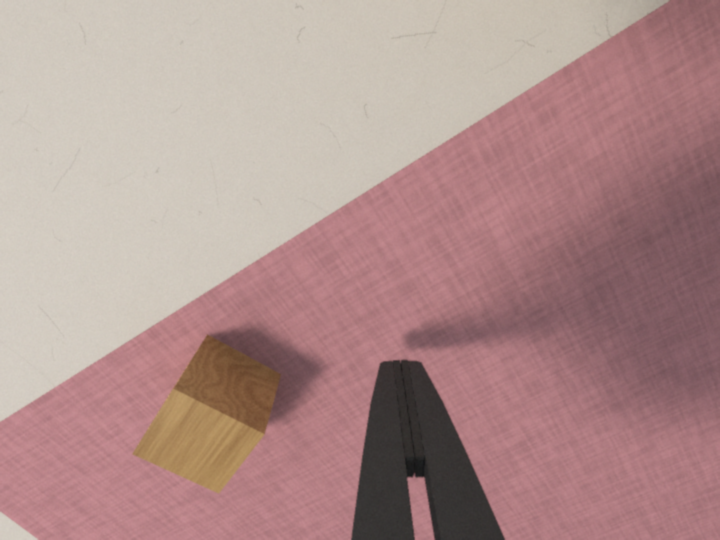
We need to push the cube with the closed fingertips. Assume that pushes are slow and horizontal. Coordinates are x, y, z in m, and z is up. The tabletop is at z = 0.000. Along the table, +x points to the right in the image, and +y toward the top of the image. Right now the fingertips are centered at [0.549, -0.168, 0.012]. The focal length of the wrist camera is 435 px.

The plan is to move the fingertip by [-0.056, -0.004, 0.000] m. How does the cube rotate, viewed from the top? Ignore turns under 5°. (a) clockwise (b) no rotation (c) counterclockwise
c

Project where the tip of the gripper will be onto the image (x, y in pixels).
[202, 379]

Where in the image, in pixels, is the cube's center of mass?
[212, 410]
